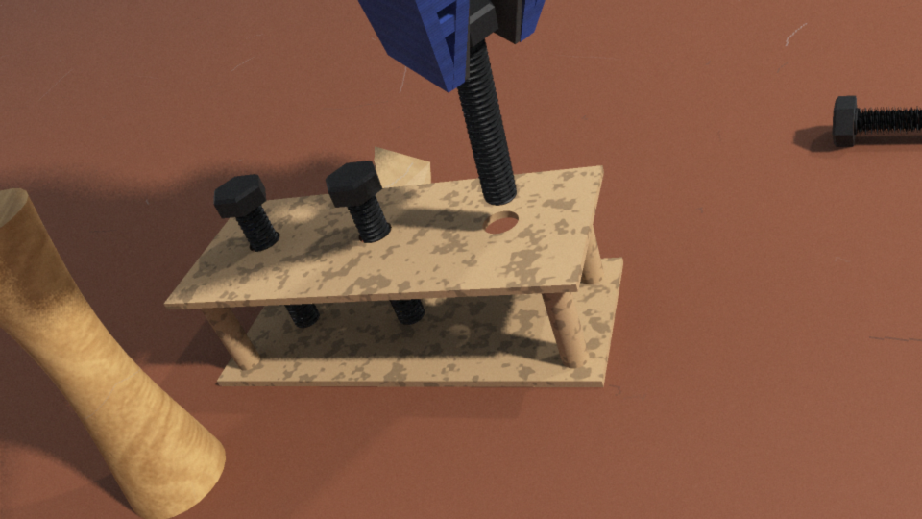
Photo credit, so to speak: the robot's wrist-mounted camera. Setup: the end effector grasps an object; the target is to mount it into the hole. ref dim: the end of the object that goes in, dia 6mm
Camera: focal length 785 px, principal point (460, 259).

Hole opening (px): (500, 222)
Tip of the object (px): (500, 195)
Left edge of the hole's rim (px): (482, 227)
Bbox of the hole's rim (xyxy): [482, 210, 518, 233]
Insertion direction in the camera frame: [0.28, 0.76, 0.58]
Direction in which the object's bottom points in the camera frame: [0.21, 0.69, 0.69]
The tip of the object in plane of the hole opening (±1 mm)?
No
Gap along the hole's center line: 7 mm
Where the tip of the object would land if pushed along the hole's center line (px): (510, 225)
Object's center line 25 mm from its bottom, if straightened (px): (459, 64)
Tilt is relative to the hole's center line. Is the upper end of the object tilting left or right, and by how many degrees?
Right, 3 degrees
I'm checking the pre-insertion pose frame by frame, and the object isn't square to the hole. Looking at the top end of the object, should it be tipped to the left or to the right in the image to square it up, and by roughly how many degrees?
To the left, about 3°
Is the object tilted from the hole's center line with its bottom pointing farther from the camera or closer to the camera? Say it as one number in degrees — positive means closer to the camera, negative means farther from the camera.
-8
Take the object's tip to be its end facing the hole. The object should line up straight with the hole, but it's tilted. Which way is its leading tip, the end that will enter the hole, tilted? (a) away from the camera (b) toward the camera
a
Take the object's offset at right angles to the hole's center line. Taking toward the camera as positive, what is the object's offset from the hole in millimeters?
2 mm
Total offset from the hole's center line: 2 mm
